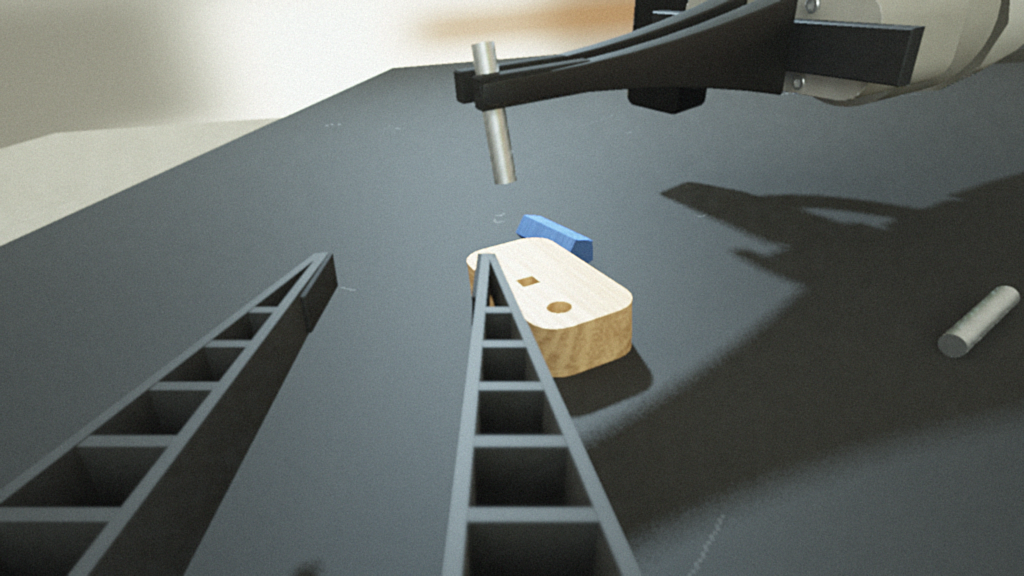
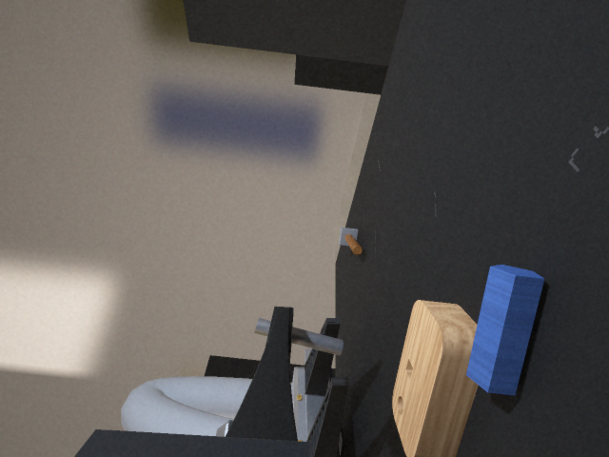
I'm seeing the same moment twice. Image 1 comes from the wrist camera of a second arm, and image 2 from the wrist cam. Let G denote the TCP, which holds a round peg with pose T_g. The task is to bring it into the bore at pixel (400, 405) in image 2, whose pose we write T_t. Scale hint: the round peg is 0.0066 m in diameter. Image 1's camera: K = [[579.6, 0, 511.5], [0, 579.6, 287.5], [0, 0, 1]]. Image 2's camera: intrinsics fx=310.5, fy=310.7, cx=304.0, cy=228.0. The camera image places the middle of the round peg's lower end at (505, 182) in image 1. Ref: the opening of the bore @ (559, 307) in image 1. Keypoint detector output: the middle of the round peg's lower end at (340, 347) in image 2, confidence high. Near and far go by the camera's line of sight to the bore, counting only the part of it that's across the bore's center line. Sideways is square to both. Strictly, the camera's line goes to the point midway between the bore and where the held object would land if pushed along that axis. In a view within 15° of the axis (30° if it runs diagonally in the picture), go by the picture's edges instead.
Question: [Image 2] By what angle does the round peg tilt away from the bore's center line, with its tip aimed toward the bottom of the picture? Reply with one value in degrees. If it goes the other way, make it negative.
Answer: 8
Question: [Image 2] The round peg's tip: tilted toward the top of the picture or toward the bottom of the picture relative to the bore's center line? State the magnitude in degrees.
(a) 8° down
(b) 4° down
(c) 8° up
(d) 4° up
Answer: a
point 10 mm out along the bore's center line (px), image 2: (378, 403)
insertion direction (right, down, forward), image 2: [0.99, 0.11, 0.02]
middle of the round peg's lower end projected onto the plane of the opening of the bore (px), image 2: (410, 355)
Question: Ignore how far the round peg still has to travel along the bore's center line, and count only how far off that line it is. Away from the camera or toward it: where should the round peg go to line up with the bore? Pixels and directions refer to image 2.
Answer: Away from it
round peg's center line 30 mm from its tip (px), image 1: (487, 74)
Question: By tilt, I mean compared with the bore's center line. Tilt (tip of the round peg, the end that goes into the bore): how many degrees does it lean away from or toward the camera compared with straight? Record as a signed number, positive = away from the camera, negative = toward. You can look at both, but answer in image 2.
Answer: 6°
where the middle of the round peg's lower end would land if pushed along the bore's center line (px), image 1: (514, 276)
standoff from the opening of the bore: 30.8 mm
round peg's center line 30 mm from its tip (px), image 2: (274, 330)
